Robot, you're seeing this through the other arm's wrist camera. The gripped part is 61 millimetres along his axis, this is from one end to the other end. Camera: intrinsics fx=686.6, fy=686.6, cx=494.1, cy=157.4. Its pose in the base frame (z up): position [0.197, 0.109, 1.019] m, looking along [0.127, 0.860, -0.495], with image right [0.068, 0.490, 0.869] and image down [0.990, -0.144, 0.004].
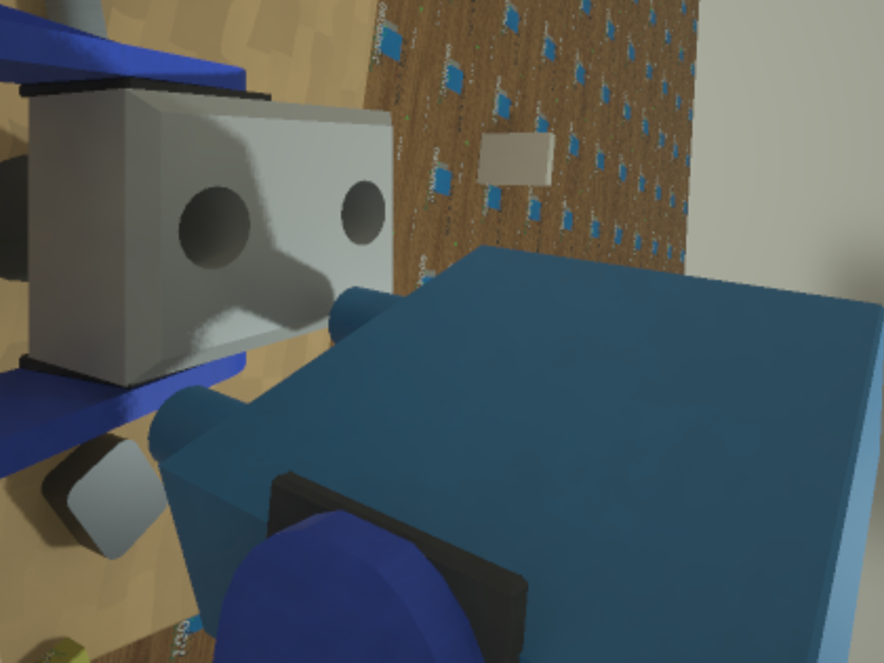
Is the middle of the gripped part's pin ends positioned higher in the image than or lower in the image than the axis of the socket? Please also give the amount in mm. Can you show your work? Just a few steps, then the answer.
Tip at x=275, y=364, socket at x=299, y=219
Gap along the axis ≈ 2.2 mm
Pushed straight in, it lands at x=262, y=361
Its miss has a component of 145.6 px down in the image
Scale that way ≈ 8.32 px/mm
Offset = 145.6 / 8.32 = 17.5 mm
Answer: 17.5 mm lower

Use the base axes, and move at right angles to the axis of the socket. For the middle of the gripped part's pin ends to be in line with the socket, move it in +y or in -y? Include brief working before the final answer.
Move down in the image ≈ -17.5 mm, along [0.92, -0.40, 0.00]
Move away from the camera ≈ 1.2 mm, along [0.40, 0.92, 0.03]
y: -17.5 × -0.4 + 1.2 × 0.92 = 8.1 mm
Answer: +y

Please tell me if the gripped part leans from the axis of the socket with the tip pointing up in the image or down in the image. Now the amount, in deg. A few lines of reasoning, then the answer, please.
Tip at x=275, y=364
50 mm back along its center line: x=695, y=503
If it were straight, that would be at x=702, y=460
The difference has a component of 41.1 px down in the image
At about 13.5 px/mm, that's 41.1 / 13.5 = 3.0 mm
Its back end leans asin(3.0 / 50) = 3° that way, so its tip points up in the image
Answer: 3° up

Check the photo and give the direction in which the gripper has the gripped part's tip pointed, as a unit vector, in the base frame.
[-0.04, 0.07, -1.00]

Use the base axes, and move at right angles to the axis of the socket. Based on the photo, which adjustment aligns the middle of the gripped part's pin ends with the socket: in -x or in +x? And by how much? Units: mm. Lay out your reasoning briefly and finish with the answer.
Move down in the image ≈ -17.5 mm, along [0.92, -0.40, 0.00]
Move away from the camera ≈ 1.2 mm, along [0.40, 0.92, 0.03]
x: -17.5 × 0.92 + 1.2 × 0.4 = -15.6 mm
Answer: 15.6 mm -x

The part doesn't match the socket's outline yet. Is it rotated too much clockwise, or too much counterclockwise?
It's rotated too much counterclockwise.

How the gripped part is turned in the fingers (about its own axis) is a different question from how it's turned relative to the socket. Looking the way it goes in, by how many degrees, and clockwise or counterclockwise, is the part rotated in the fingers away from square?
It's rotated 20° counterclockwise away from square.

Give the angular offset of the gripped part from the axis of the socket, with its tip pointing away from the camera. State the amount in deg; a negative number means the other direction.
1

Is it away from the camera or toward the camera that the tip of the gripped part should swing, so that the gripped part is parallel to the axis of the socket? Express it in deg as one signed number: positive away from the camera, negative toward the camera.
-1

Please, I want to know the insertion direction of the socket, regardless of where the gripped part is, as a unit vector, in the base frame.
[0.01, 0.03, -1.00]

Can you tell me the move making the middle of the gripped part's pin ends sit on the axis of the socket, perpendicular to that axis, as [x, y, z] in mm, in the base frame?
[-15.6, 8.1, 0.1]

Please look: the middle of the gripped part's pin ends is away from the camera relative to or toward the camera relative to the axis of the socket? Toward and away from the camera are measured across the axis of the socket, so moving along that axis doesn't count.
Toward

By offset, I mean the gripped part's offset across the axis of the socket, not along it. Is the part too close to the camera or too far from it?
Too close

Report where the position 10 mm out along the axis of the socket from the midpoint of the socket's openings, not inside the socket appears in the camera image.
x=358, y=223

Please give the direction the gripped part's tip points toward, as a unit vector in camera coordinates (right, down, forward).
[-0.83, -0.05, 0.55]

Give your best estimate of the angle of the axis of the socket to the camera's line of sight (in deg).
43
